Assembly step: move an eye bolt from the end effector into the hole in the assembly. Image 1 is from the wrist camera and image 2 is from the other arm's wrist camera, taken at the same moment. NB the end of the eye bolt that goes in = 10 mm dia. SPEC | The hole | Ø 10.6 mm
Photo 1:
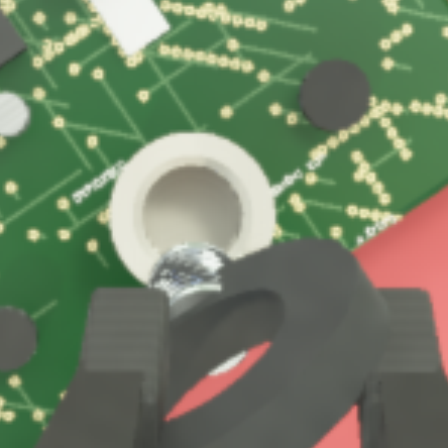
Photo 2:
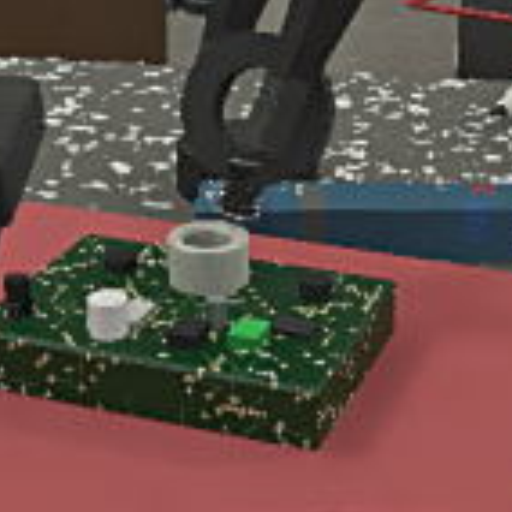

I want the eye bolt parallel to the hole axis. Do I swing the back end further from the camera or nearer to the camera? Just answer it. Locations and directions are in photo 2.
Nearer

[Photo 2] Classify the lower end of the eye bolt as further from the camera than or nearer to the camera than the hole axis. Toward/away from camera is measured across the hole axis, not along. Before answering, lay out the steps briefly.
Tip at (235, 215), hole at (208, 236)
Gap along the axis ≈ 3.3 mm
Pushed straight in, it lands at (235, 229)
Its miss has a component of 7.0 px further from the camera
Scale that way ≈ 1.83 px/mm
Offset = 7.0 / 1.83 = 3.8 mm
So: Further
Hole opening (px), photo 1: (192, 216)
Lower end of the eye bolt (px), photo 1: (194, 285)
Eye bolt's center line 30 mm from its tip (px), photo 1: (226, 412)
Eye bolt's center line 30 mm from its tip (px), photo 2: (264, 78)
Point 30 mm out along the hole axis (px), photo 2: (205, 101)
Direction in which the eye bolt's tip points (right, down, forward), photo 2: [-0.22, 0.97, 0.13]
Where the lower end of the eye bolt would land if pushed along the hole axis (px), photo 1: (193, 283)
